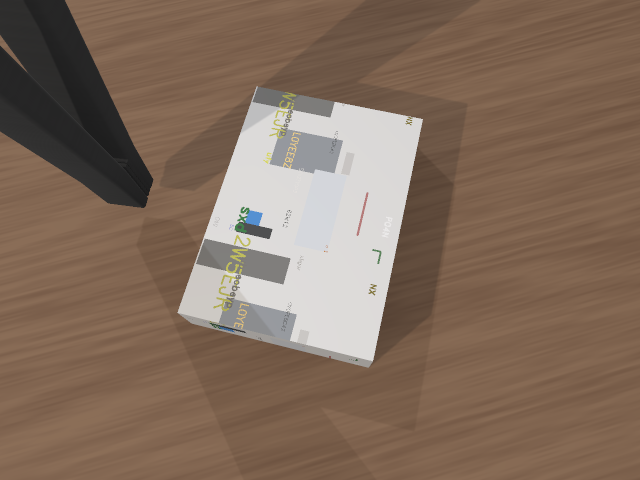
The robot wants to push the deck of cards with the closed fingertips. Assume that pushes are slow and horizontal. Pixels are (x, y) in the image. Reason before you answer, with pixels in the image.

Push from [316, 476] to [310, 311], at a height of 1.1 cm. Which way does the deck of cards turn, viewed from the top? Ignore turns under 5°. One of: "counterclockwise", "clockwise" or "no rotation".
Center of mass: [309, 219]
Looking along the push, its line passes 0.1 cm left of the center of mass.
That leaves almost no lever to turn it.
Answer: no rotation
